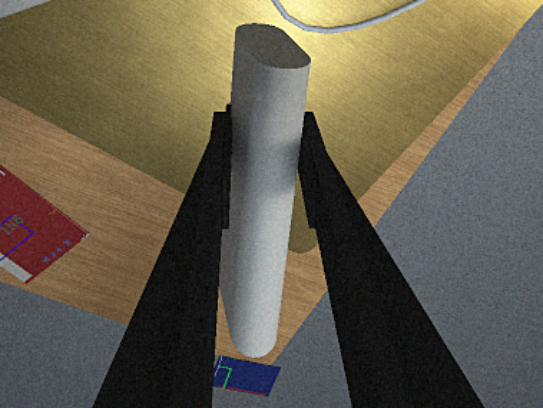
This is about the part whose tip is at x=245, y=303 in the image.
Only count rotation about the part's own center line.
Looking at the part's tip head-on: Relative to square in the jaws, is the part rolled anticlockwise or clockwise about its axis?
Clockwise

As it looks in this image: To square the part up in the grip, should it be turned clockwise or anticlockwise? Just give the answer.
Clockwise

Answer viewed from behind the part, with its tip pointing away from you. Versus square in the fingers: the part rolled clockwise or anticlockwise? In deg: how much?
Anticlockwise, 15 deg

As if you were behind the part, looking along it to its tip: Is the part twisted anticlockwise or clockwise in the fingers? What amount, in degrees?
Anticlockwise, 15 deg
